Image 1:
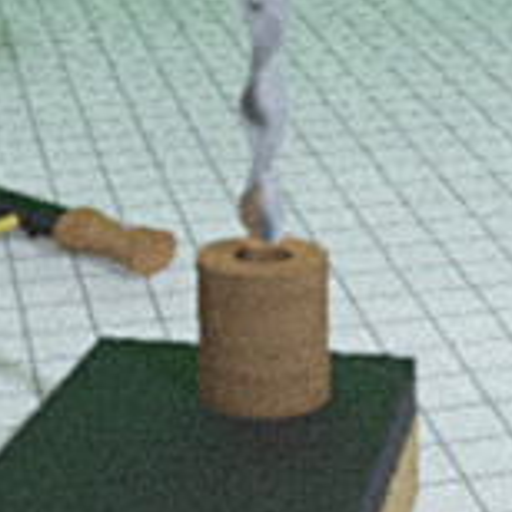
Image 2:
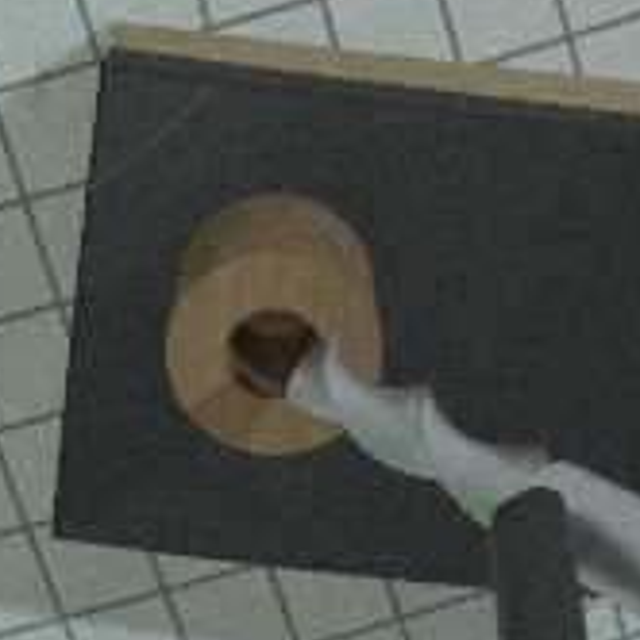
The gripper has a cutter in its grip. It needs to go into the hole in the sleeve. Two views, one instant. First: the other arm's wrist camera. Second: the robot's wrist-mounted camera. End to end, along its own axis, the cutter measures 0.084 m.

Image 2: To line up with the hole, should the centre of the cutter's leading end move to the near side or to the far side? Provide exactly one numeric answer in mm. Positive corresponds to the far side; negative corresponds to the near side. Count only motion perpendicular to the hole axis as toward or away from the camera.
0
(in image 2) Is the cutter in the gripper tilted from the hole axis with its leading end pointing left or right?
Left
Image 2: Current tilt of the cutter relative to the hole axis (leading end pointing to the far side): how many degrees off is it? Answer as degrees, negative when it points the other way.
4
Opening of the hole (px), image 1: (262,254)
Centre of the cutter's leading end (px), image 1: (260,231)
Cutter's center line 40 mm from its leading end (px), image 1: (264,27)
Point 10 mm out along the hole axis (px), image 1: (261,197)
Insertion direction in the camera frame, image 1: [-0.04, 0.93, 0.37]
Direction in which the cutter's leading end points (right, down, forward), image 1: [-0.12, 0.70, 0.70]
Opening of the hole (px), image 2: (274,355)
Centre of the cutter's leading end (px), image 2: (313,370)
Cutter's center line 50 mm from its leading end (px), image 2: (575,520)
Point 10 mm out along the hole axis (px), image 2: (273,388)
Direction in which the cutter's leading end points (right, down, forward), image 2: [-0.46, 0.01, 0.89]
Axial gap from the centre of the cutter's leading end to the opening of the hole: 5 mm
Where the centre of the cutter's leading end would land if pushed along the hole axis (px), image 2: (312,354)
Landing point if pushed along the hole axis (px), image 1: (261,261)
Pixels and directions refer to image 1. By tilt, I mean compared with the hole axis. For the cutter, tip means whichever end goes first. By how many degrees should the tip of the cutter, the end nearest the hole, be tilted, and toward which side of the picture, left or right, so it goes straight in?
2° to the right
